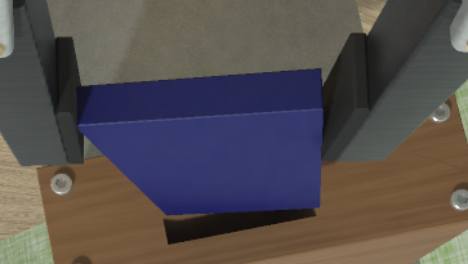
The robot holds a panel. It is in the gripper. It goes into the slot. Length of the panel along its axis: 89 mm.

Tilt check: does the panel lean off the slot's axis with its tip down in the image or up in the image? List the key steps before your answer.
Tip at x=241, y=199
50 mm back along its center line: x=221, y=154
If it were straight, that would be at x=269, y=134
The difference has a component of 18.3 px down in the image
At about 5.13 px/mm, that's 18.3 / 5.13 = 3.6 mm
Its rear end leans asin(3.6 / 50) = 4° that way, so its tip points up in the image
=> up
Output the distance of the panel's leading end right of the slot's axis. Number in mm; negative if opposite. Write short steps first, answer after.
Tip at x=241, y=199, slot at x=239, y=217
Gap along the axis ≈ 5.5 mm
Pushed straight in, it lands at x=239, y=204
Its miss has a component of 0.1 px left
Scale that way ≈ 4.06 px/mm
Offset = 0.1 / 4.06 = 0.0 mm
=> 0.0
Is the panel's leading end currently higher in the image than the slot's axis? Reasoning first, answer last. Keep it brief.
Tip at x=241, y=199, slot at x=239, y=217
Gap along the axis ≈ 5.5 mm
Pushed straight in, it lands at x=239, y=204
Its miss has a component of 12.8 px up in the image
Scale that way ≈ 3.96 px/mm
Offset = 12.8 / 3.96 = 3.2 mm
=> yes
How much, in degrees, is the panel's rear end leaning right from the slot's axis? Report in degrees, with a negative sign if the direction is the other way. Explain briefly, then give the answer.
Tip at x=241, y=199
50 mm back along its center line: x=221, y=154
If it were straight, that would be at x=269, y=134
The difference has a component of 47.8 px left
At about 5.31 px/mm, that's 47.8 / 5.31 = 9.0 mm
Its rear end leans asin(9.0 / 50) = 10° that way, so its tip points right
=> -10
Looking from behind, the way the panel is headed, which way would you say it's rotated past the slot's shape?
Clockwise.
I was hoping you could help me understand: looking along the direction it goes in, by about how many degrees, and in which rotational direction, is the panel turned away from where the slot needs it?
10° clockwise
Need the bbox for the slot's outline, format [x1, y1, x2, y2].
[162, 190, 316, 244]
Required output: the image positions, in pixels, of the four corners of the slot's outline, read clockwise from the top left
x=162, y=218, x=310, y=190, x=316, y=216, x=168, y=244
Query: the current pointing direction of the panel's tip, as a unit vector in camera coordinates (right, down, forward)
[0.17, 0.08, 0.98]
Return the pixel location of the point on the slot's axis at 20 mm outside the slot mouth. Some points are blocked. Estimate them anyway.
x=248, y=197
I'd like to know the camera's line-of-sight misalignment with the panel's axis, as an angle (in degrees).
11
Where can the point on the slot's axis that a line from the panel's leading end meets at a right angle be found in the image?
x=242, y=212
